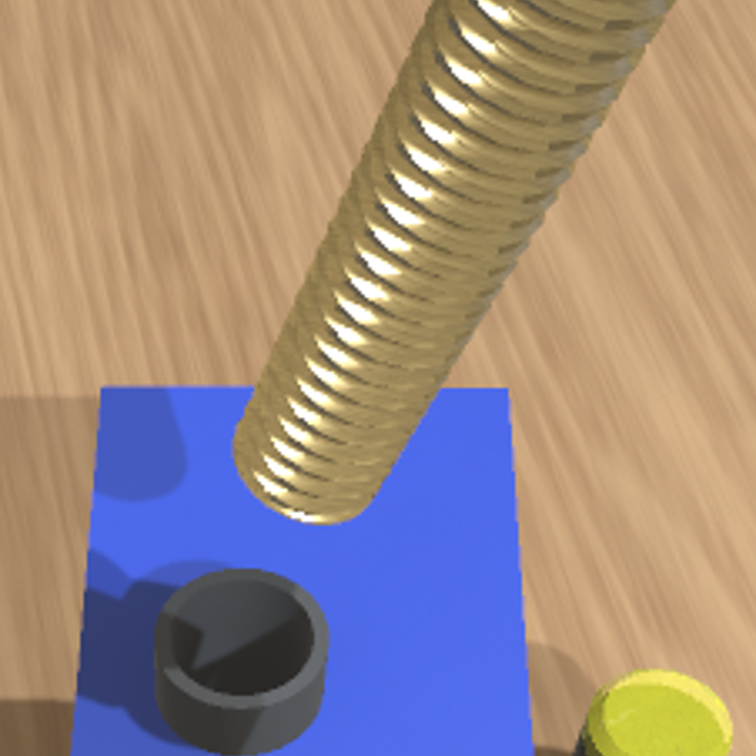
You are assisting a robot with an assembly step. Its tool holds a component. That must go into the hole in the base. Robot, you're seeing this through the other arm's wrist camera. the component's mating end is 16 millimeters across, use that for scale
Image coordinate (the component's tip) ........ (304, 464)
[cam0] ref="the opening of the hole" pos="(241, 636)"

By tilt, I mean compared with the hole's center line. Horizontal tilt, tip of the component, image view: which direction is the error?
Left

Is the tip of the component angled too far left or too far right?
Too far left
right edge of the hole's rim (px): (314, 639)
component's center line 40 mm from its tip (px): (480, 133)
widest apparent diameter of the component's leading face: 144 px
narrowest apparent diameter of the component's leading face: 107 px
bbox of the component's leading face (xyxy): [235, 407, 371, 523]

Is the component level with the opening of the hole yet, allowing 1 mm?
no
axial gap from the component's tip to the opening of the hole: 28.3 mm
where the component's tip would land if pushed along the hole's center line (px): (289, 639)
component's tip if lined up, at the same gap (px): (249, 461)
